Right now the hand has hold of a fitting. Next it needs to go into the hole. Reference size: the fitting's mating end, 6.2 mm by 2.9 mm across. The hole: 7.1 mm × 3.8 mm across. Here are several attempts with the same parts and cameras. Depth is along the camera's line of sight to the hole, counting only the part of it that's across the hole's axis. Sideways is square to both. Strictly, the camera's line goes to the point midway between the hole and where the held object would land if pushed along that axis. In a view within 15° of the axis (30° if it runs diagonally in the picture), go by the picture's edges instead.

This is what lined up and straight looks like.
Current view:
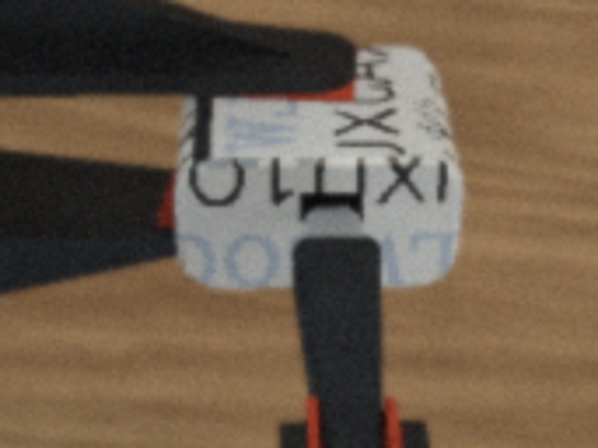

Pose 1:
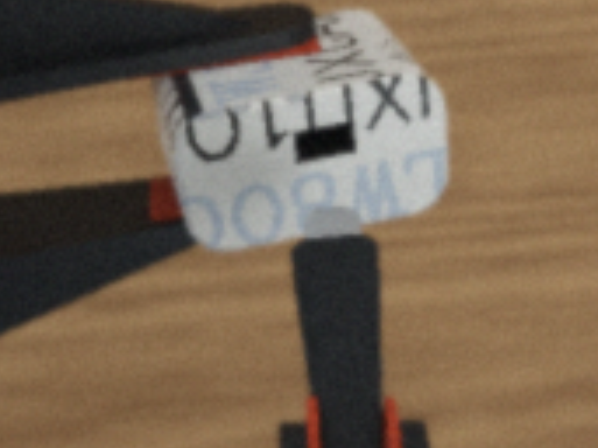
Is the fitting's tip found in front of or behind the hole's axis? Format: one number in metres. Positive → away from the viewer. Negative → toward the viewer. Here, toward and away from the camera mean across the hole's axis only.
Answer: 0.0033

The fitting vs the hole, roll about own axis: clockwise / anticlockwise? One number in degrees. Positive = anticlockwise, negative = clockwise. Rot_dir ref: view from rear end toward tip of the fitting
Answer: 0

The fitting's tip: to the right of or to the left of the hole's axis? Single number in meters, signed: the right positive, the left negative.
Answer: -0.0034

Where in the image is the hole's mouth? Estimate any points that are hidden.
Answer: (325, 142)

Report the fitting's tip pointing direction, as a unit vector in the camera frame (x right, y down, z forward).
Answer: [-0.02, -0.64, 0.77]

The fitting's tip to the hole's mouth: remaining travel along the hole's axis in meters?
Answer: 0.0100 m

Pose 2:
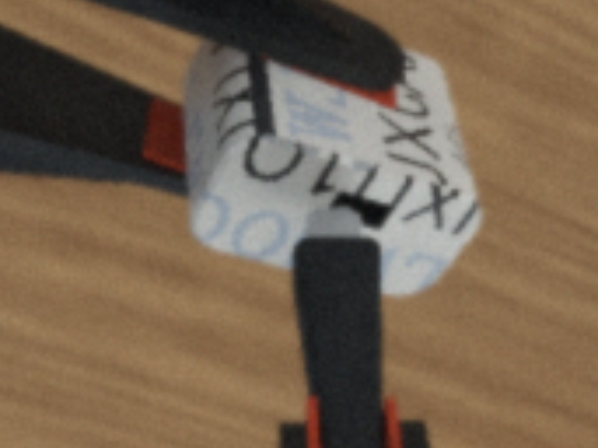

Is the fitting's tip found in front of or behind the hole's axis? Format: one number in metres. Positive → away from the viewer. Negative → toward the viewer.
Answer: -0.0020

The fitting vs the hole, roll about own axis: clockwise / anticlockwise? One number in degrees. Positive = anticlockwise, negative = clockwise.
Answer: 25

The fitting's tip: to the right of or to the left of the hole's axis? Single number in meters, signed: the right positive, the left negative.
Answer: -0.0033

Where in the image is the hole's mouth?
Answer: (359, 210)

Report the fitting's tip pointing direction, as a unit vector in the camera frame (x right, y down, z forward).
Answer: [-0.02, -0.64, 0.77]

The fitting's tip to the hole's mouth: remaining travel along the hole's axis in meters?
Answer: 0.0016 m

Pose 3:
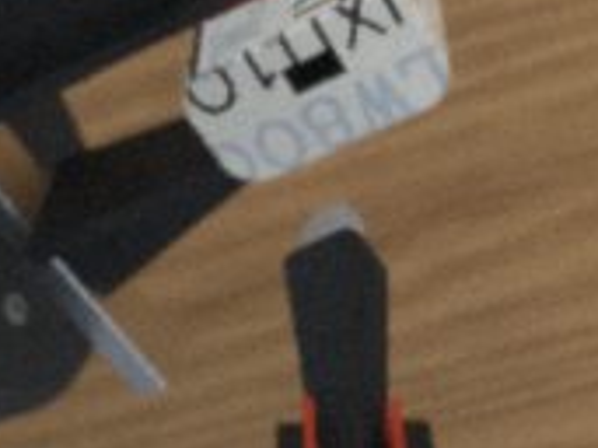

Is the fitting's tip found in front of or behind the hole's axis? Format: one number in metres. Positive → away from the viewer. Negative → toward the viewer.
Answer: 0.0039

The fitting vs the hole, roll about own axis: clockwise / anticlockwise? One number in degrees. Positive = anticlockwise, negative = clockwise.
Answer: 2

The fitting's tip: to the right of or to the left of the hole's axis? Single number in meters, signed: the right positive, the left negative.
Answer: 0.0019

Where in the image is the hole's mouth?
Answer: (314, 71)

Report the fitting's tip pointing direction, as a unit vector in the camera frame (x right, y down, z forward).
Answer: [-0.02, -0.64, 0.77]

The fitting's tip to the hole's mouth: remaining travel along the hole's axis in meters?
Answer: 0.0249 m

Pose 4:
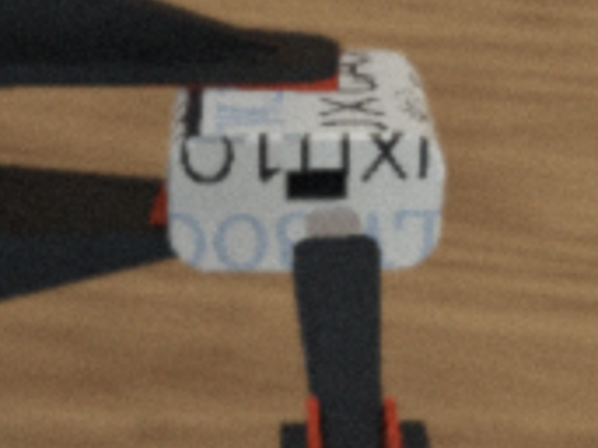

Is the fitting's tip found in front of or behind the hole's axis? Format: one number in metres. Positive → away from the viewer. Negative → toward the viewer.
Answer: 0.0000

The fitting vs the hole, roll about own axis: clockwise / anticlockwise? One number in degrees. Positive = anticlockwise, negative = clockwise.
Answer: 3

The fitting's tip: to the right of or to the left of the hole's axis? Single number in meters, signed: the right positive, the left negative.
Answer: 0.0013

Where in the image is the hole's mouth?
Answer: (317, 184)

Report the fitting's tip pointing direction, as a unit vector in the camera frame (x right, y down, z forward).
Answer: [-0.02, -0.64, 0.77]

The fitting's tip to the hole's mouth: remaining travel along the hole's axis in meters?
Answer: 0.0075 m

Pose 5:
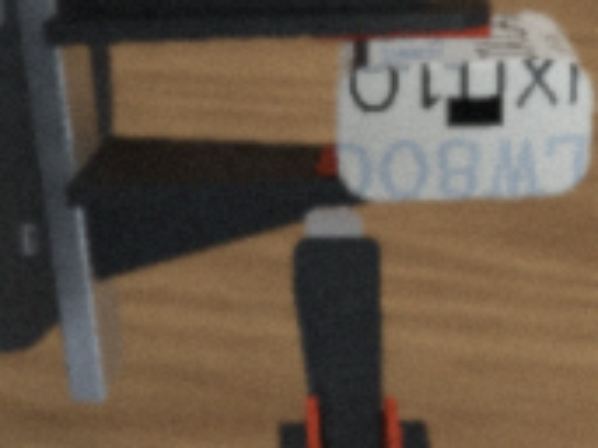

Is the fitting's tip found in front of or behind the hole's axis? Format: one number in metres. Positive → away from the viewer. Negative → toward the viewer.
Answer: 0.0017

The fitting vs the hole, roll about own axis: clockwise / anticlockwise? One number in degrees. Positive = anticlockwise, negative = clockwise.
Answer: -3

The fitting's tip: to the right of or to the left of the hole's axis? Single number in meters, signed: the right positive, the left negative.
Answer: -0.0186

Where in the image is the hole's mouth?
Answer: (474, 111)

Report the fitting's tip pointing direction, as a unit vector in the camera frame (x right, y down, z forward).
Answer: [-0.02, -0.64, 0.77]

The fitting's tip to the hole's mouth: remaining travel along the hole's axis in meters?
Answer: 0.0259 m

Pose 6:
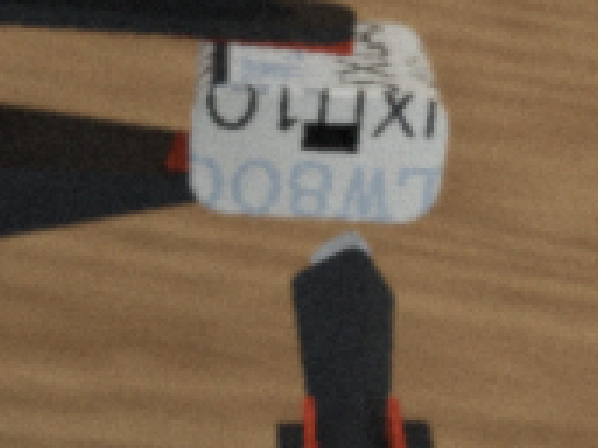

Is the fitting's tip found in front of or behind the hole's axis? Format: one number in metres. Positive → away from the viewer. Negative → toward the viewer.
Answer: 0.0034

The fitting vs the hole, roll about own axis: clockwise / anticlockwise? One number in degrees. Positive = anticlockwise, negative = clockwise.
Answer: 35

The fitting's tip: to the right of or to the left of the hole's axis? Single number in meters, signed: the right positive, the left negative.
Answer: -0.0006

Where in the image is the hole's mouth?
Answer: (330, 137)

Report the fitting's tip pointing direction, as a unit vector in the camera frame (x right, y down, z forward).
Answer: [0.02, -0.54, 0.84]

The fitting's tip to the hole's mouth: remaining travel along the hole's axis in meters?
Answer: 0.0216 m
